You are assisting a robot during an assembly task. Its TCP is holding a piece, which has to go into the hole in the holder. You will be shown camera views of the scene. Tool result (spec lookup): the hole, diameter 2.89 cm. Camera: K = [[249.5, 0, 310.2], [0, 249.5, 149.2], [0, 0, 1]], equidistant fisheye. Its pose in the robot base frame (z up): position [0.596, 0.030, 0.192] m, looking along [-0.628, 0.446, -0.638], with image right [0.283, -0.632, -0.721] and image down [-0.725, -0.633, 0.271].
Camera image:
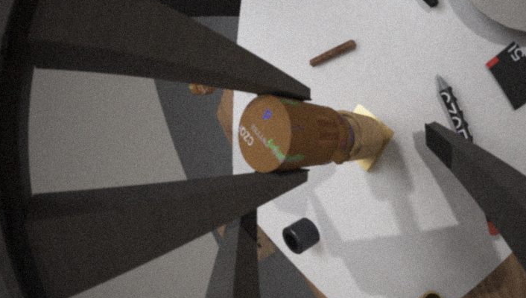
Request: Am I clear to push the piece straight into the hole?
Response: Yes. It's lined up and straight, so push it straight in.
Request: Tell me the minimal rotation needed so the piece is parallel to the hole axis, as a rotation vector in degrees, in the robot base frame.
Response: [0, 0, 0]
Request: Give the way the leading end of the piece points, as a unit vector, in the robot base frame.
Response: [-0.32, 0.00, -0.95]
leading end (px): [334, 135]
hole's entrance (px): [339, 136]
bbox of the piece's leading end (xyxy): [316, 114, 353, 157]
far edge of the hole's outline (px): [321, 135]
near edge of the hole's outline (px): [359, 136]
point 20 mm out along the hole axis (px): [323, 135]
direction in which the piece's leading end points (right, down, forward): [0.59, -0.02, 0.81]
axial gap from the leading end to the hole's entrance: 7.3 mm
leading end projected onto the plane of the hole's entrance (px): [339, 136]
